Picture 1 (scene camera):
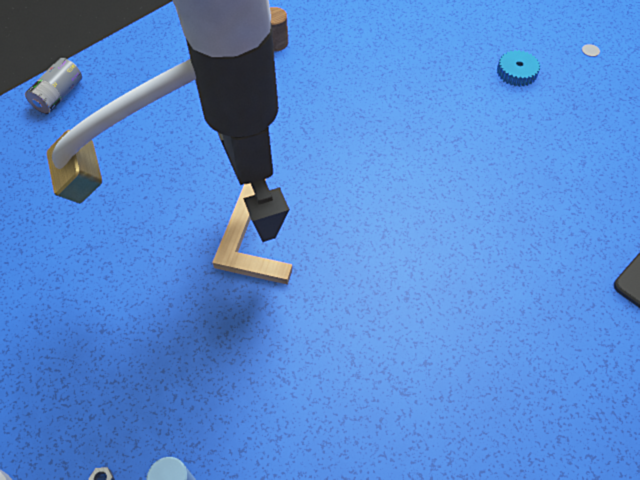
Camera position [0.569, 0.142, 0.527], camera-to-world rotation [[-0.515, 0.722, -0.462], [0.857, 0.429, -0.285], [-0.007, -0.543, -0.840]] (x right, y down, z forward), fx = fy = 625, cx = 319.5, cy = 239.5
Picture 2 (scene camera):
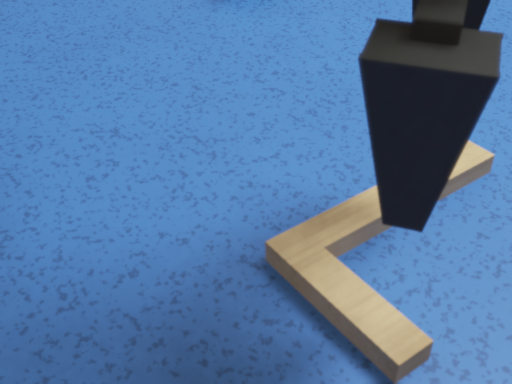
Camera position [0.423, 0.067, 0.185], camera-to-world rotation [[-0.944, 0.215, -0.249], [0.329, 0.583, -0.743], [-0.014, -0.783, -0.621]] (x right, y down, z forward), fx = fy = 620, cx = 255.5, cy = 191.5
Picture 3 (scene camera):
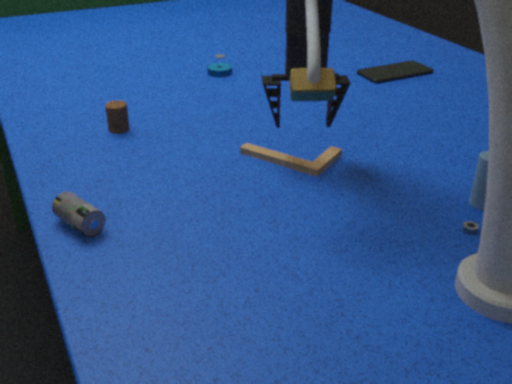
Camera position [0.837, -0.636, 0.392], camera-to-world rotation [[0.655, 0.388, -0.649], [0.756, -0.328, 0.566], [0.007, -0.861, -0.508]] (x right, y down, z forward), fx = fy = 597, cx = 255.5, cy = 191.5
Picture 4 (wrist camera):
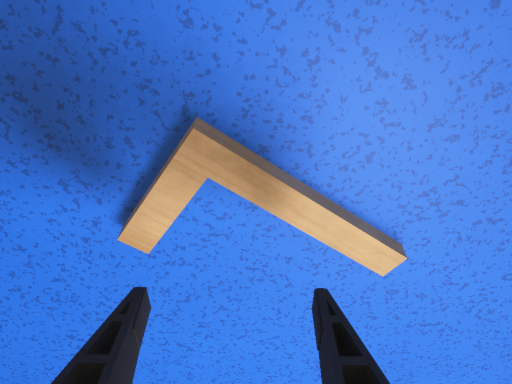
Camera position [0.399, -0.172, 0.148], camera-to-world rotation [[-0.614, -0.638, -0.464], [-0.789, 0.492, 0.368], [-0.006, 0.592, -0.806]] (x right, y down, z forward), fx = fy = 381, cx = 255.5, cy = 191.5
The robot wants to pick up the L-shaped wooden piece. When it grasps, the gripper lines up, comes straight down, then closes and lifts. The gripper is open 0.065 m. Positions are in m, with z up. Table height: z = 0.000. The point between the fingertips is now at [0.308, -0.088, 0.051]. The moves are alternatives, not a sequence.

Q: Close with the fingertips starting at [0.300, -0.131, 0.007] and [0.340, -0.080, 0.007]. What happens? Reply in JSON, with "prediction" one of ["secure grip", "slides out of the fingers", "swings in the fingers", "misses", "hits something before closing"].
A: {"prediction": "hits something before closing"}

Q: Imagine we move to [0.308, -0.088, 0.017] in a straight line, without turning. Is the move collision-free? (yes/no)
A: yes

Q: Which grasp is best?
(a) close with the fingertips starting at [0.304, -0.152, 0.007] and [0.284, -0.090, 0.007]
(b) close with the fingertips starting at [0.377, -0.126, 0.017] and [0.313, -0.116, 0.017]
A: (a)

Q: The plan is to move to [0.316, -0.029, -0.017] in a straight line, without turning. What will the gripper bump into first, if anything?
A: The table

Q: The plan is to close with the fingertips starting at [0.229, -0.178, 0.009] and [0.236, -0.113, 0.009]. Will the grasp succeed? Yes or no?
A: No

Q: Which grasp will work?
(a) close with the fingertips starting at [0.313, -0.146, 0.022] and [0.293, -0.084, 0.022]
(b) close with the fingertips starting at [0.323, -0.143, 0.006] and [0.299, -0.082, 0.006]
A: (b)

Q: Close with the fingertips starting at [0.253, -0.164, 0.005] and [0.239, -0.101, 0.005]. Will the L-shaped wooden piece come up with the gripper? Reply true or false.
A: true

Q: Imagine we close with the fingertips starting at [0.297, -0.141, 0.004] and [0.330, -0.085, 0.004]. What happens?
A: A finger hits the L-shaped wooden piece on the way in.

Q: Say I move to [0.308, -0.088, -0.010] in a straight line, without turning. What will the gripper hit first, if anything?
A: The L-shaped wooden piece

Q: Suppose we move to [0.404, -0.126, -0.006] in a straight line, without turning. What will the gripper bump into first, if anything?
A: The table
